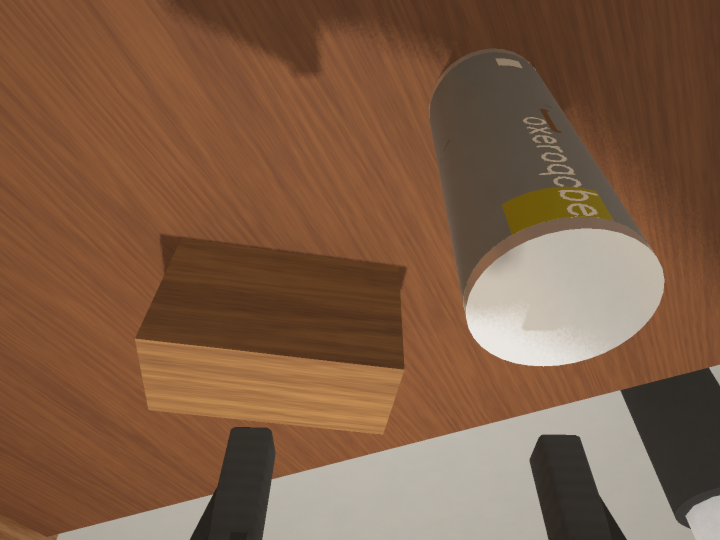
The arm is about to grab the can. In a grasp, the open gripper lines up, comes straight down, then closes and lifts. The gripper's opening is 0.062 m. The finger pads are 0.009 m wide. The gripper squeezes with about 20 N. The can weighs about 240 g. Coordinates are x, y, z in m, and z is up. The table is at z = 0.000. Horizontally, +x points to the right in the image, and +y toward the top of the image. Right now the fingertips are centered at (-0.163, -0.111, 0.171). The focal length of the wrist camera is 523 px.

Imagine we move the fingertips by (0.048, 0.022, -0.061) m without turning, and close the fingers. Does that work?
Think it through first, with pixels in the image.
Open fingertips: (454, 222) and (662, 226)
Their height above the table: 0.111 m
Way in: clear.
The fingers overlap it by 0.023 m from their tips.
Width at the pads: 0.050 m
Once gripped, the pads press on it about 15° from head-on.
Weight: about 240 g
Center of mass: (513, 180), 0.011 m horizontally from the middle of where it's gripped
The pads can hold that.
Answer: Yes
